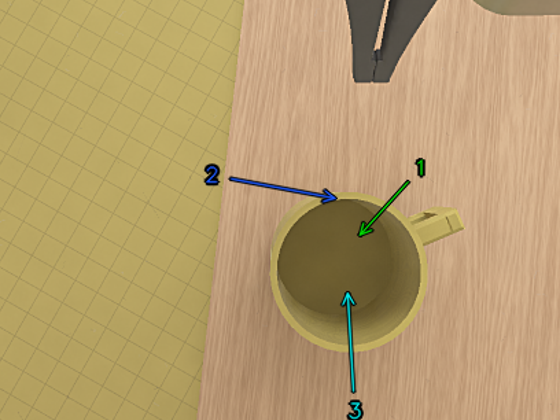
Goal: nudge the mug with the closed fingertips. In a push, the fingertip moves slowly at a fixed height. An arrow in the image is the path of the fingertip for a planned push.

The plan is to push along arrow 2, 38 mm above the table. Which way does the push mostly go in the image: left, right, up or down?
right

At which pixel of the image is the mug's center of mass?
(347, 256)

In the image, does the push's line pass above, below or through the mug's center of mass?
Above it

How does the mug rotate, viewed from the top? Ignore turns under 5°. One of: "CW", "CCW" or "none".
CW
